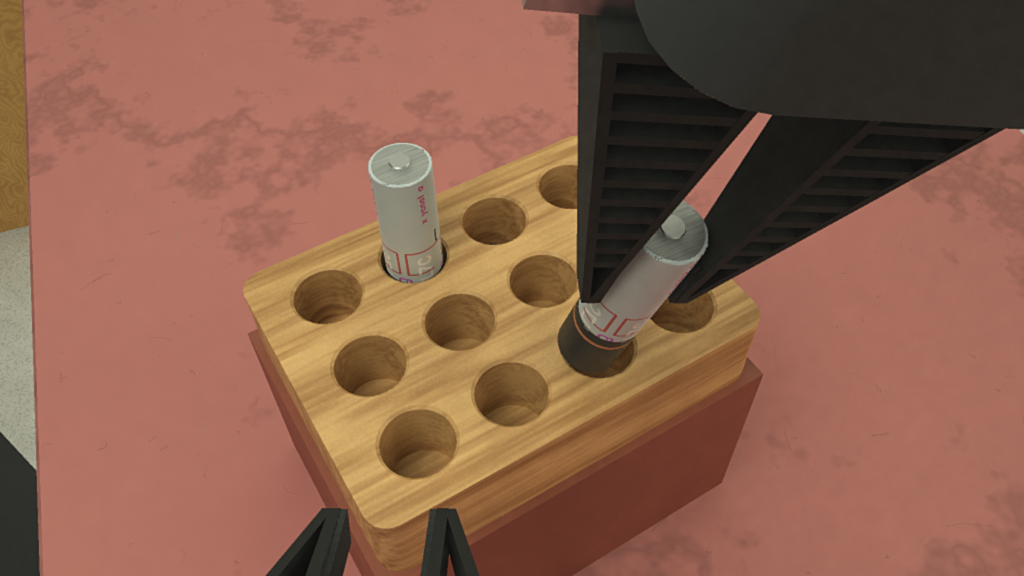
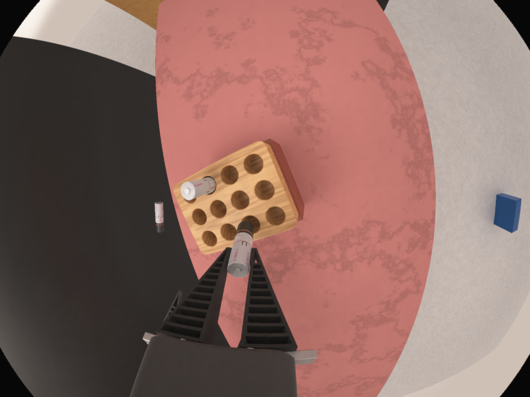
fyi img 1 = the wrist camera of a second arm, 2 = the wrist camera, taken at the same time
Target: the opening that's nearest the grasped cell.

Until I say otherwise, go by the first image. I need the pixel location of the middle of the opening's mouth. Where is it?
(598, 345)
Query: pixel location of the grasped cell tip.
(587, 343)
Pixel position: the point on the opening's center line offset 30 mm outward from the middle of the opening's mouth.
(605, 282)
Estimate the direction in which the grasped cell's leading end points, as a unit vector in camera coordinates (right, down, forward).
[-0.22, 0.45, 0.87]
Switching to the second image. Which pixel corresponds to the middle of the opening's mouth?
(250, 224)
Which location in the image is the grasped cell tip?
(245, 227)
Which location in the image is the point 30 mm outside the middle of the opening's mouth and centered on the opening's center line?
(241, 234)
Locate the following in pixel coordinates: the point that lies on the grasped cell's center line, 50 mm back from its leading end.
(240, 258)
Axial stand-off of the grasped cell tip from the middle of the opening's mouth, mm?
5.1 mm
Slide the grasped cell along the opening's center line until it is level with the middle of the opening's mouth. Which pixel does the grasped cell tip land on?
(247, 226)
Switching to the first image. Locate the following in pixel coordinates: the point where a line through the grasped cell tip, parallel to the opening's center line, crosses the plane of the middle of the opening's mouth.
(586, 353)
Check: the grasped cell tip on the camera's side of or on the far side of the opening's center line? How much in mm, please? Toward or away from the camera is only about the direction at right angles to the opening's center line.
Camera's side, 3.1 mm
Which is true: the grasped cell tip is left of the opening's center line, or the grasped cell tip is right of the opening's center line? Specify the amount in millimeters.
Left, 3.1 mm
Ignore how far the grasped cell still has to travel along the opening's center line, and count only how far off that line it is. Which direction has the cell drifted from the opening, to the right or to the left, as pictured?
It has drifted to the left.
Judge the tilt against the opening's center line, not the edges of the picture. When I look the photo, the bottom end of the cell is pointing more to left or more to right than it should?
left
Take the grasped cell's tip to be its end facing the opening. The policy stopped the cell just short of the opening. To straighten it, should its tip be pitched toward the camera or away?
Its tip should be pitched toward the camera.
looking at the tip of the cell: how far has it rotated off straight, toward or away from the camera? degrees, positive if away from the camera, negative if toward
+9.0°
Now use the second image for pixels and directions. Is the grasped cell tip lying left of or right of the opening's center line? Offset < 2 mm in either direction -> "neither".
Left
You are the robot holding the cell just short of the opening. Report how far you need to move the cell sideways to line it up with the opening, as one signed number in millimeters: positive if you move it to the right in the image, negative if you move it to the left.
+3.9 mm
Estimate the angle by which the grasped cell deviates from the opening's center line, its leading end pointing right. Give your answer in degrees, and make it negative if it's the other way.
-11.4
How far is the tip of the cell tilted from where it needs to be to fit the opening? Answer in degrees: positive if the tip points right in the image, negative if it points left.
-11.4°
